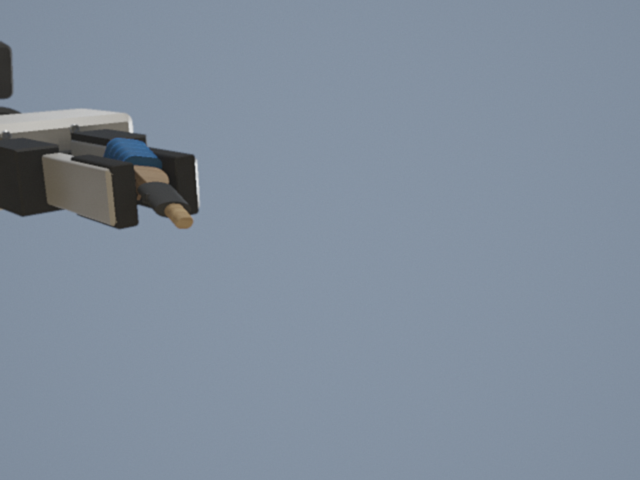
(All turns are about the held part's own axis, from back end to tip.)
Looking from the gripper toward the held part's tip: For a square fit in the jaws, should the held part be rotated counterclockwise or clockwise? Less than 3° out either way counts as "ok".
clockwise
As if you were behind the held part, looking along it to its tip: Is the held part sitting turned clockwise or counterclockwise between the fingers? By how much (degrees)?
12° counterclockwise
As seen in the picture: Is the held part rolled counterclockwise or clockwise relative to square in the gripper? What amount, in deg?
12° clockwise
